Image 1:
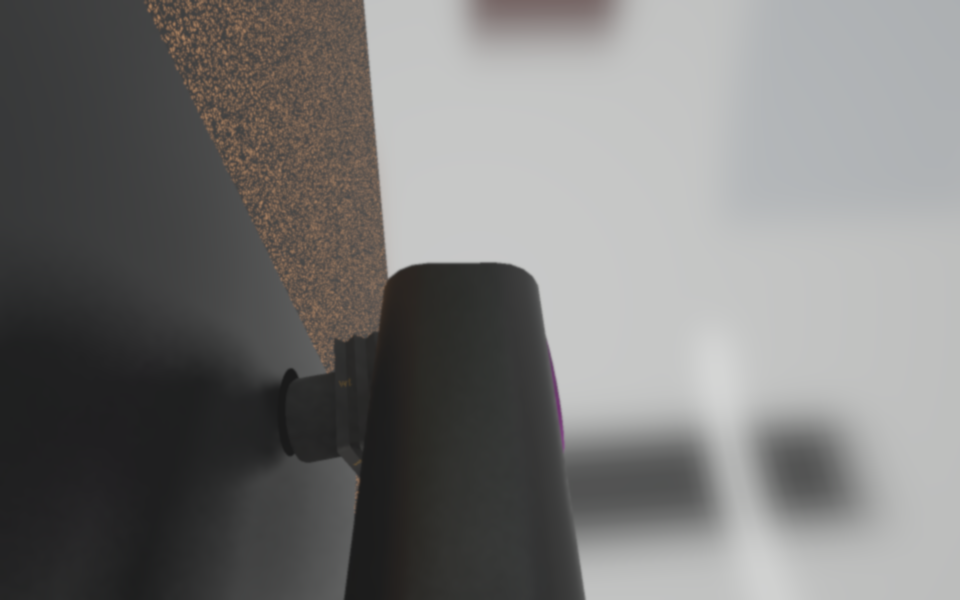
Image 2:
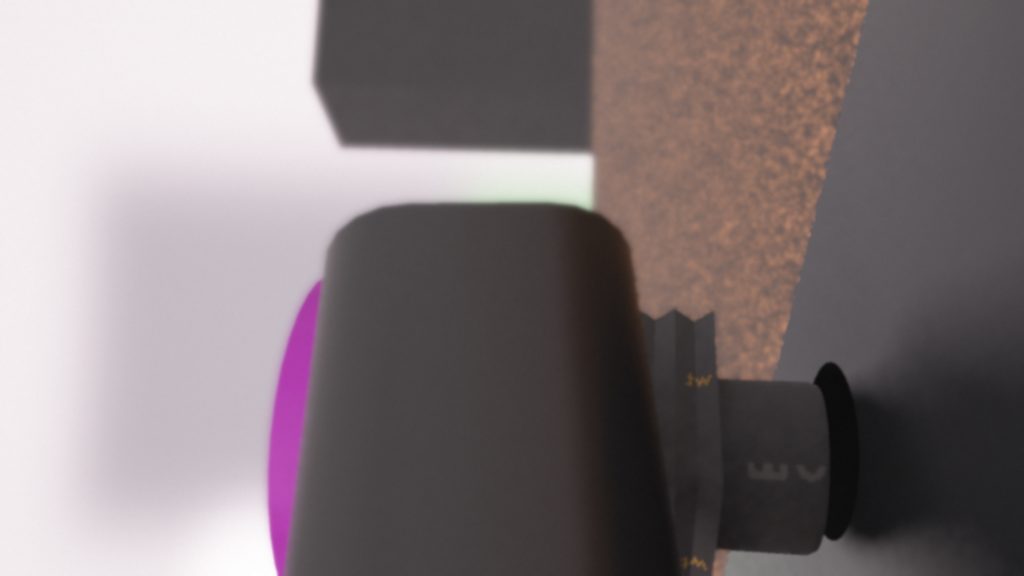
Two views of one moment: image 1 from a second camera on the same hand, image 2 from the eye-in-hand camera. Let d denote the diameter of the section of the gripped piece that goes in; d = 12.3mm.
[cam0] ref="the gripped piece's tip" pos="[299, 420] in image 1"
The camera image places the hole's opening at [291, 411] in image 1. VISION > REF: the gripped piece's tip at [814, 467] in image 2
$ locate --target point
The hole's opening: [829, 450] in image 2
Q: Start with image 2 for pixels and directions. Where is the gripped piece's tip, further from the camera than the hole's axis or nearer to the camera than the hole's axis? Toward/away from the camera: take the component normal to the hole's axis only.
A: Nearer
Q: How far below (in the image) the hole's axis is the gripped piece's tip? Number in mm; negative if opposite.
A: 1
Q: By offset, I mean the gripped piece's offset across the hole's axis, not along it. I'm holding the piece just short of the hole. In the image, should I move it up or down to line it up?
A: up
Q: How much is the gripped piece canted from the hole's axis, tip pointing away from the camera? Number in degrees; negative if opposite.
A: -7
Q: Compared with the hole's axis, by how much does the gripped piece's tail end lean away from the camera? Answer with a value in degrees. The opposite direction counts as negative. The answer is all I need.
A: 7
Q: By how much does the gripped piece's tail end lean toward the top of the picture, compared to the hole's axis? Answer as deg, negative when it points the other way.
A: 1
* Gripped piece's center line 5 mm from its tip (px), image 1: [334, 414]
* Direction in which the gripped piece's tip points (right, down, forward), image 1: [-0.98, 0.17, -0.06]
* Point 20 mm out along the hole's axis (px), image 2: [554, 442]
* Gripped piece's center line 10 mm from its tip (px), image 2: [672, 460]
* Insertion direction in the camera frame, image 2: [1.00, 0.03, -0.01]
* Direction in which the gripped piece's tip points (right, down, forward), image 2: [0.99, 0.03, -0.13]
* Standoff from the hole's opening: 1 mm
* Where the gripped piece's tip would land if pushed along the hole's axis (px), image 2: [833, 468]
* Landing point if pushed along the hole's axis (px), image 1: [290, 421]
